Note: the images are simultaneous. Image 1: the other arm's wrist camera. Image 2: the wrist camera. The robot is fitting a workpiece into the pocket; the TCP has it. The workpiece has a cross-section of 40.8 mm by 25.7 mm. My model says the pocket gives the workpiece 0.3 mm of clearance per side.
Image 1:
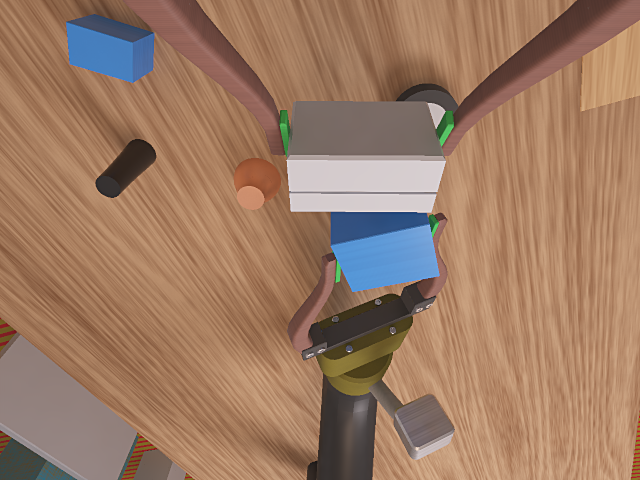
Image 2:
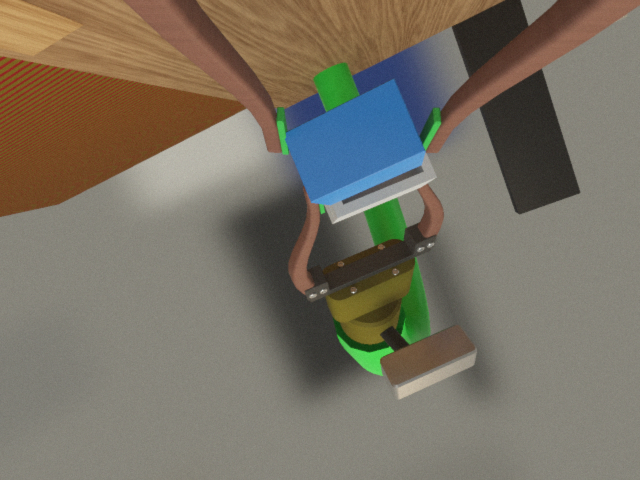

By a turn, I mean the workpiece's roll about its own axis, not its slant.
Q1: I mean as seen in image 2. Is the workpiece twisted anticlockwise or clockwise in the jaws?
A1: Anticlockwise
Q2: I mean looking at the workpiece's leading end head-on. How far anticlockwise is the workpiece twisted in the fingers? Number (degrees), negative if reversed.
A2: -23
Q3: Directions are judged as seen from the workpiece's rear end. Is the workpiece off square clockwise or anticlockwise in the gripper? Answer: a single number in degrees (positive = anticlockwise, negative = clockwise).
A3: 23
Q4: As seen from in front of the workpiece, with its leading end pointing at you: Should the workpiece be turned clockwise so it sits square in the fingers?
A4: No
